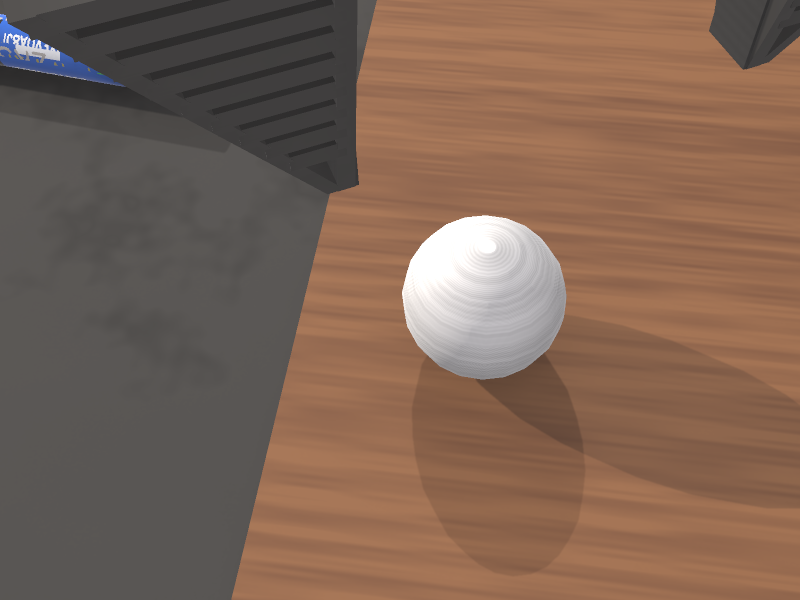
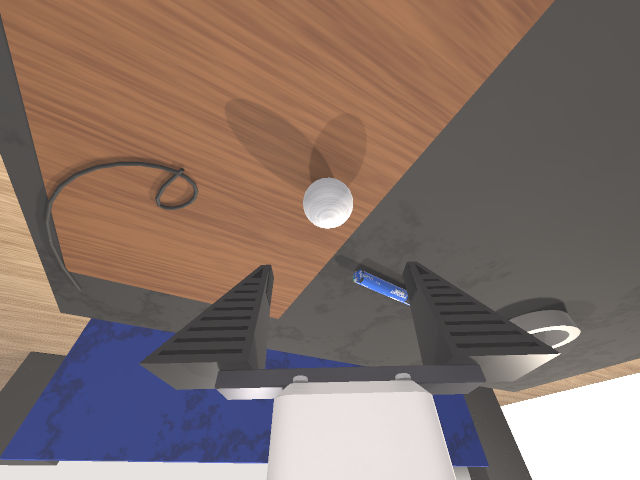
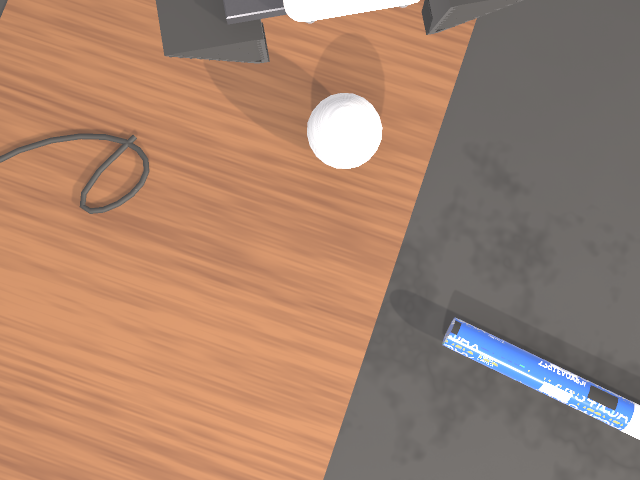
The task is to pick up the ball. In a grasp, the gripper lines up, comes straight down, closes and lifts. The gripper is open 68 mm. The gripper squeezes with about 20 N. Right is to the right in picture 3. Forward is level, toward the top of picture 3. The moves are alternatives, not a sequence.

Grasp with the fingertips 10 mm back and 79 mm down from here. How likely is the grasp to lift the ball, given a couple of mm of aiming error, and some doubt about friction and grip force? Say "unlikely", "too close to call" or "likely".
likely

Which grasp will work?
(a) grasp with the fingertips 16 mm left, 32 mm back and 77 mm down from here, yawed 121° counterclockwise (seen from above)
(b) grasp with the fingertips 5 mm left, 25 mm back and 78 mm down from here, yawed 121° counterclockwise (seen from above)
(b)

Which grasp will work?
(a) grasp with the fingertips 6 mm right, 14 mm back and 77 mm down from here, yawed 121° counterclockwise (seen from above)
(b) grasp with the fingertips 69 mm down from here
(a)

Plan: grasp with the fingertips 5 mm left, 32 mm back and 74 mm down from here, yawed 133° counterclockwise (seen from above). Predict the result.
It slips out of the fingers as they lift.

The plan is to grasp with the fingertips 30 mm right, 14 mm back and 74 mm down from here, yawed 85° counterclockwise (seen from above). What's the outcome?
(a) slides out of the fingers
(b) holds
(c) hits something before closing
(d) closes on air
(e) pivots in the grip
d

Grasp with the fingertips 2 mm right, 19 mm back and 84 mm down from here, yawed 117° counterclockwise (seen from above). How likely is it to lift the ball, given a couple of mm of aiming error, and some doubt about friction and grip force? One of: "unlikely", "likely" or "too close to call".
likely

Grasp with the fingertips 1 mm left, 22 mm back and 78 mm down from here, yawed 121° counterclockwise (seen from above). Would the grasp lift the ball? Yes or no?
Yes

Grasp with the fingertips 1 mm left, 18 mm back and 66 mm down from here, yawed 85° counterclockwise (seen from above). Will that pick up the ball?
No

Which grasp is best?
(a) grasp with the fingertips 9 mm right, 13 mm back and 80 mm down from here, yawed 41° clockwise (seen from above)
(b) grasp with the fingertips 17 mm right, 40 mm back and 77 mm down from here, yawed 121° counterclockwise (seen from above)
(a)
